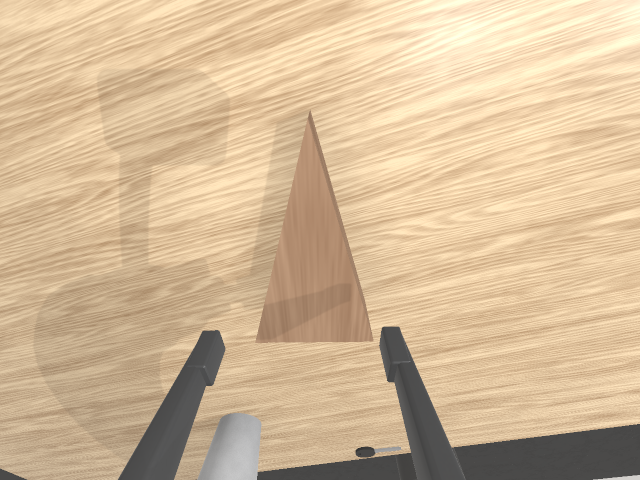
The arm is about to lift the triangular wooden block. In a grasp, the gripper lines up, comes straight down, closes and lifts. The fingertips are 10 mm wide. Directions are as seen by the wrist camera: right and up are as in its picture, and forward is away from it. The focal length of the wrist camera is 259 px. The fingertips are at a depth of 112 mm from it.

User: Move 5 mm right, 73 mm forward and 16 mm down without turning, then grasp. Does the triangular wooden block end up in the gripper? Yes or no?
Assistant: No

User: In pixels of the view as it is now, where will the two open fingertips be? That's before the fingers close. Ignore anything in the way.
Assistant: (268, 323) and (363, 321)
